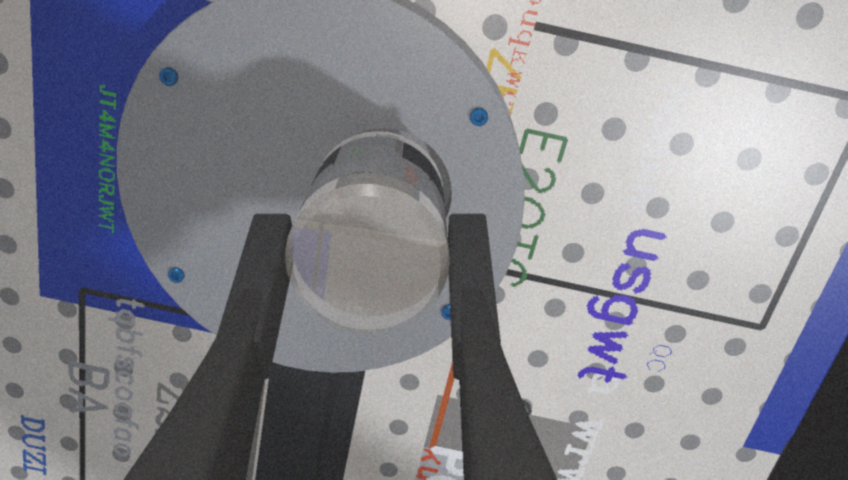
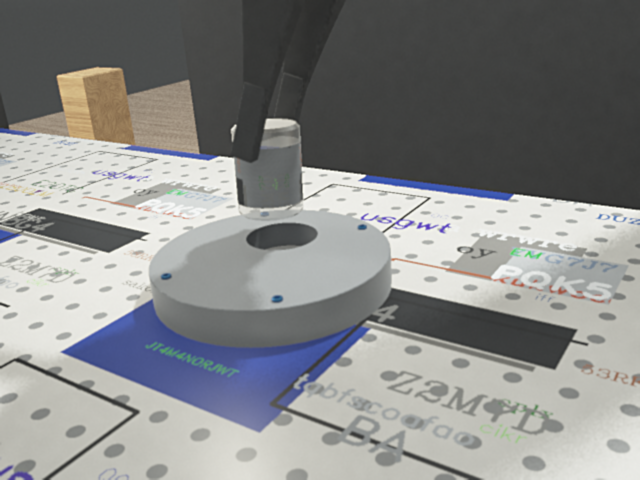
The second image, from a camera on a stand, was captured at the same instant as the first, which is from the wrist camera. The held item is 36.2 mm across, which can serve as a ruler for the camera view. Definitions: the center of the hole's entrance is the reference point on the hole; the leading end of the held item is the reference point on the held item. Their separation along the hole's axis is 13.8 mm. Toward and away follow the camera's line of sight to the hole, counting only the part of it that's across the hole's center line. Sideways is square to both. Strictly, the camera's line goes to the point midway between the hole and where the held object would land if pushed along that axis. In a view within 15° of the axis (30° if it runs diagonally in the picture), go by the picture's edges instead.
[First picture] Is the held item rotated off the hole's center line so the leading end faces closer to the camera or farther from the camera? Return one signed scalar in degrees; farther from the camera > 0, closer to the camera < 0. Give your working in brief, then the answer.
If it were straight, the held item would be seen about 21° from end-on
It's seen about 19° from end-on
Its back end leans 21 - 19 = 2° closer to the camera, so its leading end points farther from the camera
=> 2
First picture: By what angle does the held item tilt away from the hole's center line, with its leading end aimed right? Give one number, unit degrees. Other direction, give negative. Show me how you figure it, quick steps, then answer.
Leading end at (379, 192)
30 mm back along its center line: (372, 232)
If it were straight, that would be at (363, 232)
The difference has a component of 8.1 px right
At about 4.12 px/mm, that's 8.1 / 4.12 = 2.0 mm
Its back end leans asin(2.0 / 30) = 4° that way, so its leading end points left
=> -4
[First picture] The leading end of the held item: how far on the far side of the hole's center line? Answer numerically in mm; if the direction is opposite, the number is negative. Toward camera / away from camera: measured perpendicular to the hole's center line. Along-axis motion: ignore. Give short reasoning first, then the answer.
The first picture: leading end at (379, 192), hole at (386, 193)
The second picture: leading end at (271, 212), hole at (281, 235)
Let g be the gap along the axis, d the offset away from the first picture's camera, and s the offset to the right in the first picture
s ≈ -1.9 mm
In the first picture it looks 0.4 mm out along the axis: 0.35 g + 0.94 d + 0.01 s = 0.4
In the second picture it looks 13.6 mm out along the axis: 0.93 g - 0.28 d + 0.26 s = 13.6
Solving: g = 13.7 mm, d = -4.7 mm
=> -4.7
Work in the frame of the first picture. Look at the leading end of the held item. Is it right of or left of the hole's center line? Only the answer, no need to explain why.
left
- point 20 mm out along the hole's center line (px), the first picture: (377, 216)
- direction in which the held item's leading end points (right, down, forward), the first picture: [0.00, -0.40, 0.92]
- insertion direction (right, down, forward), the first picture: [0.07, -0.40, 0.91]
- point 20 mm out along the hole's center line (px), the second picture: (278, 202)
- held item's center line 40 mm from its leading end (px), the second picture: (266, 140)
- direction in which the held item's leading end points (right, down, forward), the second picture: [0.04, 0.95, 0.32]
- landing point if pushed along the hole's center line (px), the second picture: (273, 235)
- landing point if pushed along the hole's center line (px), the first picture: (385, 177)
